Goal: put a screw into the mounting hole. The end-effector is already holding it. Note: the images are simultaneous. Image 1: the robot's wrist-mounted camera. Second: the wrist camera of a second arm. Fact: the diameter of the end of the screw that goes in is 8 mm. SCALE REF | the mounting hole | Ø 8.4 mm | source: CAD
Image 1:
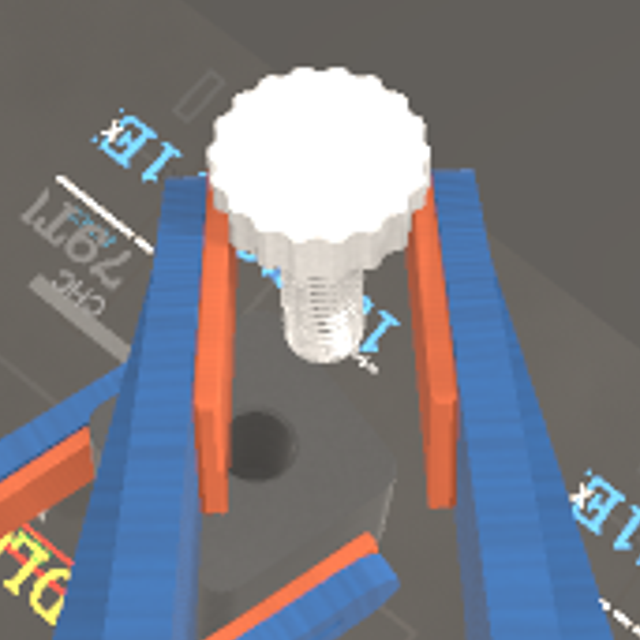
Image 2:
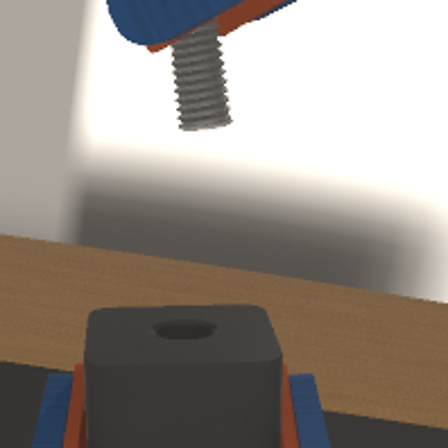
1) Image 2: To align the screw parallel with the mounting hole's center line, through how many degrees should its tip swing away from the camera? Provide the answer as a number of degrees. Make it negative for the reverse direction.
-0.7
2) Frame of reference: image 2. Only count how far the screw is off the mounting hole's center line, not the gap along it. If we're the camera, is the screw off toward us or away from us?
away from us
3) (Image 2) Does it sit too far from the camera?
Yes.
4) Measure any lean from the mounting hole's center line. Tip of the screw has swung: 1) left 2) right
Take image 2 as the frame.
2
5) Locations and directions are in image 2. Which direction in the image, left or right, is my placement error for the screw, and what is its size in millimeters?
Right, 3.3 mm
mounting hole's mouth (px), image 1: [255, 444]
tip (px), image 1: [323, 330]
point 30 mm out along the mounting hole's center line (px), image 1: [263, 320]
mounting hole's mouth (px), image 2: [184, 329]
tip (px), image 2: [205, 126]
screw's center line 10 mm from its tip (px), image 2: [196, 55]
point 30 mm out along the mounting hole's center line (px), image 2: [181, 118]
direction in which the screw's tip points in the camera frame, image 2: [0.14, 0.93, 0.34]
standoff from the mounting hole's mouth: 28.3 mm
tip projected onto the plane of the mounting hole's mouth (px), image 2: [207, 318]
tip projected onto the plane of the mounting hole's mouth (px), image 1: [309, 445]
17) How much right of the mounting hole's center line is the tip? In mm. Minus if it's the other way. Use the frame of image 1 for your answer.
6.0
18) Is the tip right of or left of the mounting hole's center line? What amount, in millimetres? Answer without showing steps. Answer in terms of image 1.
right, 6.0 mm
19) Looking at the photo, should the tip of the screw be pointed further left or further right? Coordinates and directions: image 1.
It should be pointed further left.
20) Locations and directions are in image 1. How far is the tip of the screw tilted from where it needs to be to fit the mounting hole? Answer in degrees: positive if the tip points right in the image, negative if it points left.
+4.3°
